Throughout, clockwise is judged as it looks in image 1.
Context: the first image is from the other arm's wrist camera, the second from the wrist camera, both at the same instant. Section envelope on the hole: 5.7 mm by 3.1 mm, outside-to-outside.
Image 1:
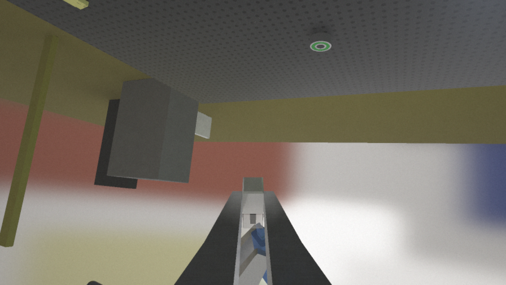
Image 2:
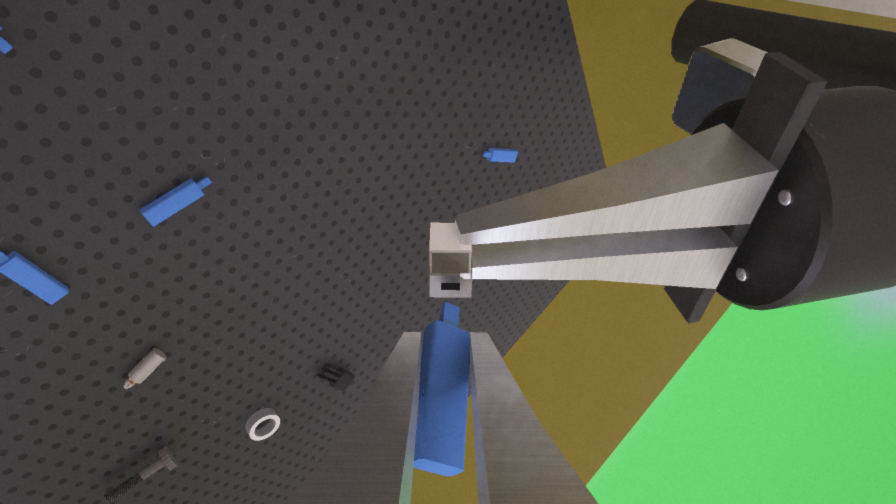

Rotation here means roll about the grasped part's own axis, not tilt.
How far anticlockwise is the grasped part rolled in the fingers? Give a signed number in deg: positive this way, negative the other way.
31
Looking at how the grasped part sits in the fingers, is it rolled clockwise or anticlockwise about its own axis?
Anticlockwise
